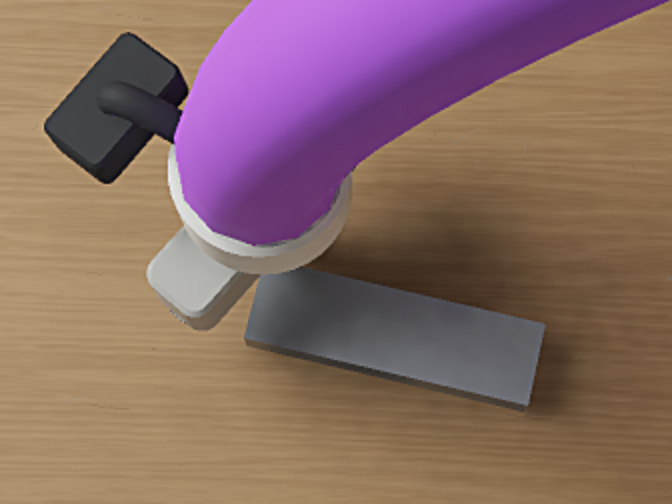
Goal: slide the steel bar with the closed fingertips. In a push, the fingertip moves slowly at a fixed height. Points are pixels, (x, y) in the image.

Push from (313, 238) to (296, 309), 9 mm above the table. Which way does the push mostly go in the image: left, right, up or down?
down

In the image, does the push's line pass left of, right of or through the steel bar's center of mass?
Left of it

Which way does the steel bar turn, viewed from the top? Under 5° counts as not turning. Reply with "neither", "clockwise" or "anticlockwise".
anticlockwise
